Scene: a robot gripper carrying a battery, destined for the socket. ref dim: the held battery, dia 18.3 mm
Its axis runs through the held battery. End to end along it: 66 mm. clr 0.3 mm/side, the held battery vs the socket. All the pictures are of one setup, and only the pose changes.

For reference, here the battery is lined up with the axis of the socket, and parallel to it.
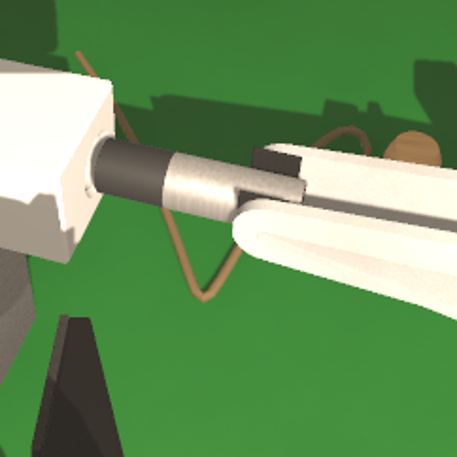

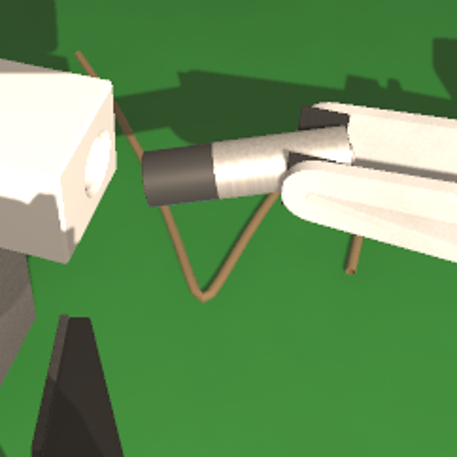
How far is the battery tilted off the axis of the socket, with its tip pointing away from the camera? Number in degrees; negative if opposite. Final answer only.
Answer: -3
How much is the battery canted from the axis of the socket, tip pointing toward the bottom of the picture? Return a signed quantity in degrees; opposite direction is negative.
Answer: 20
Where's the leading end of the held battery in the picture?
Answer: (146, 179)

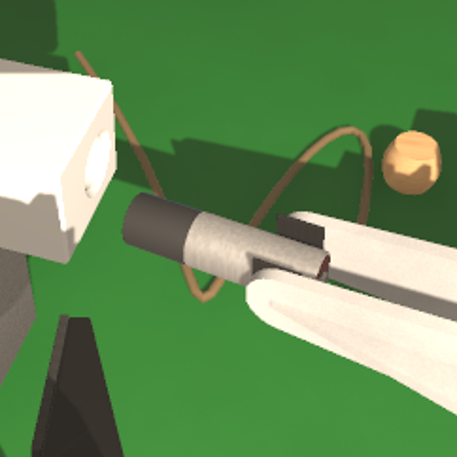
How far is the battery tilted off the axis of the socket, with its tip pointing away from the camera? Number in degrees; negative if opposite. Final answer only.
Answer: 11
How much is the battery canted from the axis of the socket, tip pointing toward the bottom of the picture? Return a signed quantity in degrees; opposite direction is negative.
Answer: -5
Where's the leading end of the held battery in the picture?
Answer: (135, 217)

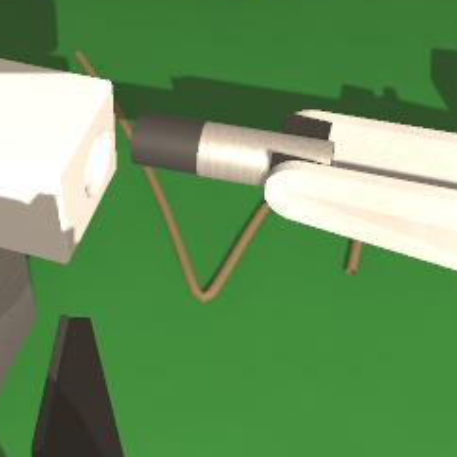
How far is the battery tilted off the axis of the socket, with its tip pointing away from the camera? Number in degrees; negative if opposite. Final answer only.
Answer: 1
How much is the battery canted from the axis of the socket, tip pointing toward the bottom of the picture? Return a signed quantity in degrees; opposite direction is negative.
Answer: 3
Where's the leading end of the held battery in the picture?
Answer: (137, 137)
